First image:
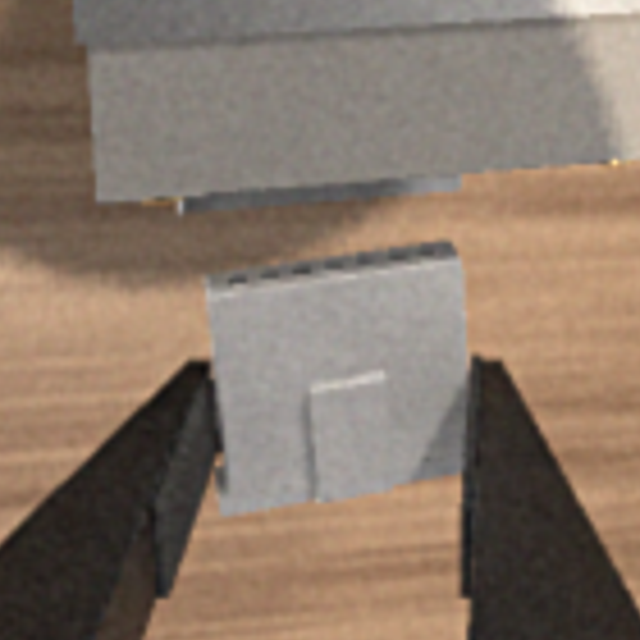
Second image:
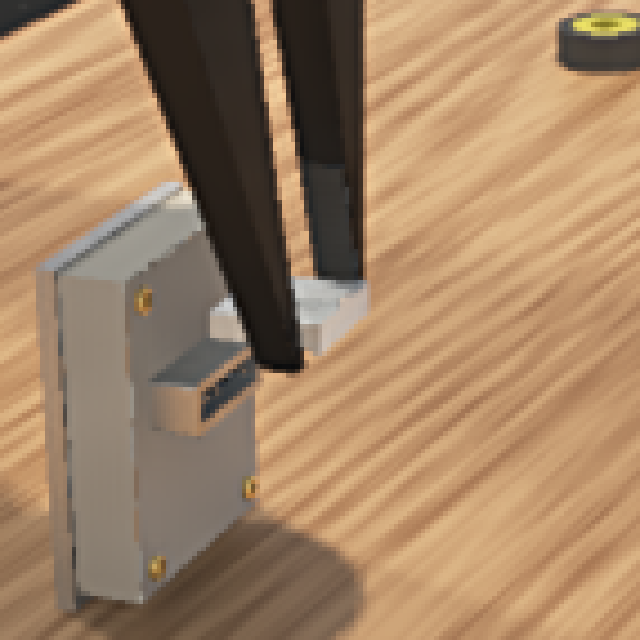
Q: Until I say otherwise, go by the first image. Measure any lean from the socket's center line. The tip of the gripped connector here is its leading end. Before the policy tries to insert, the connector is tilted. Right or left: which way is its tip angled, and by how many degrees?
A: Left, 3 degrees
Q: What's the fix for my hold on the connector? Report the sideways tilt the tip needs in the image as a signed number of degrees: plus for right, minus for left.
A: 3°
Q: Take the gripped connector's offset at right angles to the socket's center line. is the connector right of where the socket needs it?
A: yes
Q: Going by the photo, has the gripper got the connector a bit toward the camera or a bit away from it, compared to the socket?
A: A bit toward the camera, 17.3 mm.
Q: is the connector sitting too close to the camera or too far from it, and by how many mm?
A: too close to the camera, 17.3 mm
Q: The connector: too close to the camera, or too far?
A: Too close
